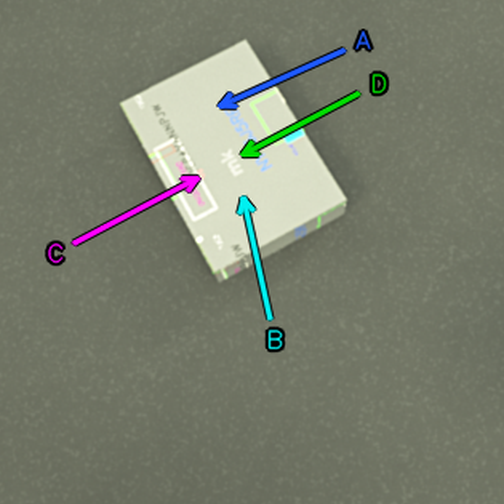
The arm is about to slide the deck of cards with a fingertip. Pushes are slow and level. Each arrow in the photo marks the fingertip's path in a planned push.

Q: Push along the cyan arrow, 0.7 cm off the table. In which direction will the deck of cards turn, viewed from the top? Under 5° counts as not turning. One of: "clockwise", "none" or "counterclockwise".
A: none

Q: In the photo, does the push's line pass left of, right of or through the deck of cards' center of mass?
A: Through it

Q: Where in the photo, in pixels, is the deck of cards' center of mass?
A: [232, 158]

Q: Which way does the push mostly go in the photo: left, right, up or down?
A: up
